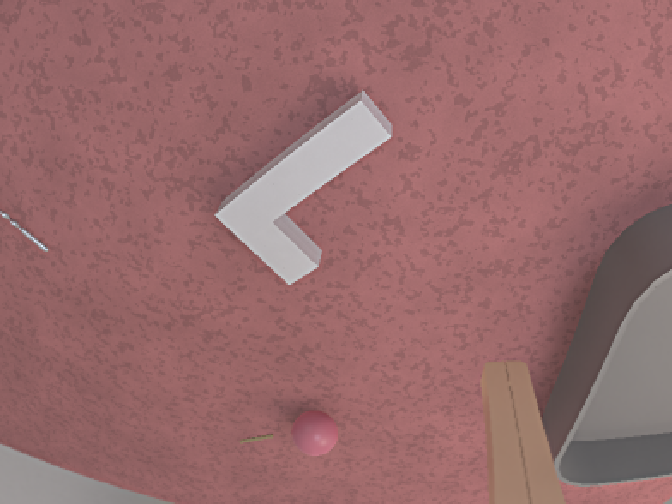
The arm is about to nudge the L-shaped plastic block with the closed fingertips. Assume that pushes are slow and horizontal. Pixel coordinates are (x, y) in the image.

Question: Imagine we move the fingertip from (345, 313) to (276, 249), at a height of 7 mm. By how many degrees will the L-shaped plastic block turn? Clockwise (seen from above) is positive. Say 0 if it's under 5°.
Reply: 14
